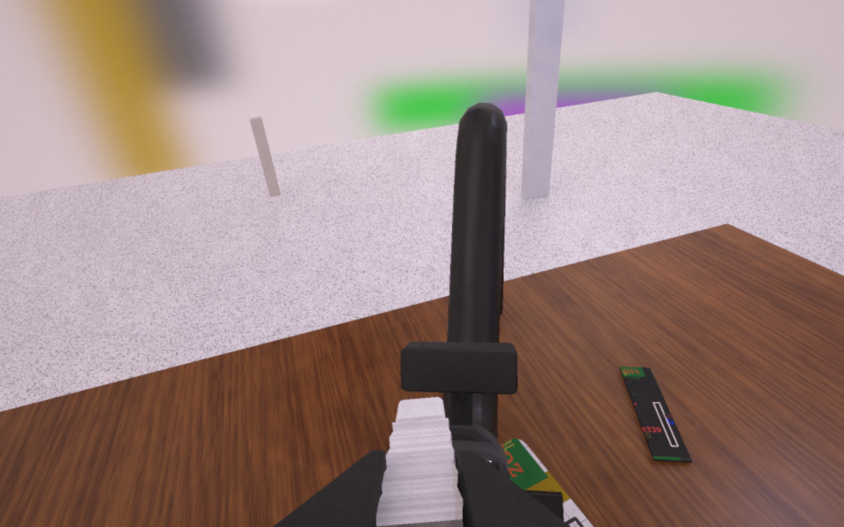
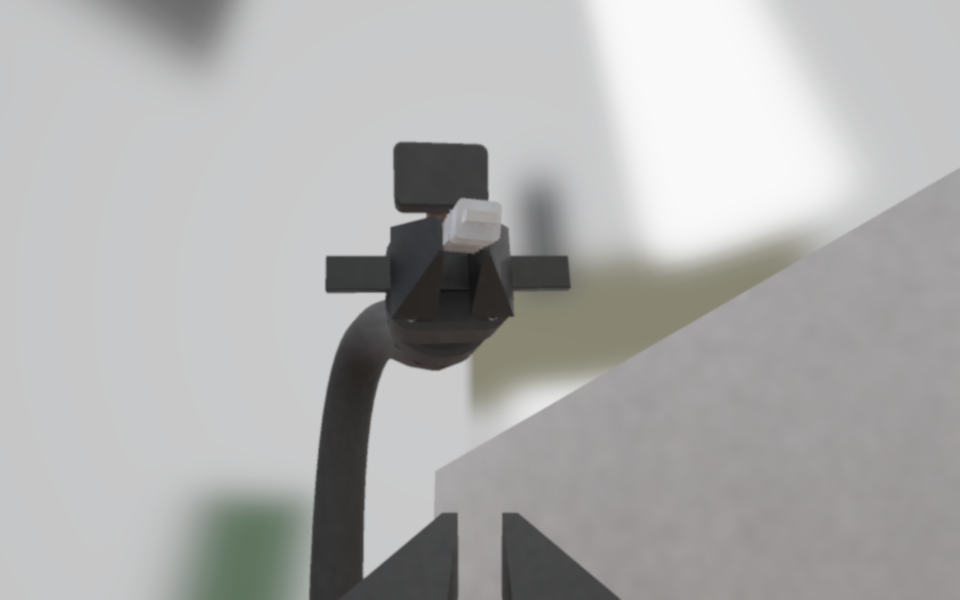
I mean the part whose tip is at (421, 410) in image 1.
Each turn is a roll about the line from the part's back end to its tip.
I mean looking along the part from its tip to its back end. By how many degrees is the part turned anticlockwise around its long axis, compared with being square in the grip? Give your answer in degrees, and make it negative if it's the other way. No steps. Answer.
-5
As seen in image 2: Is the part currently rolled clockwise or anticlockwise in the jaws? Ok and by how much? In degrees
5 degrees clockwise
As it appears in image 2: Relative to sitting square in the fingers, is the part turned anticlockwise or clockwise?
clockwise
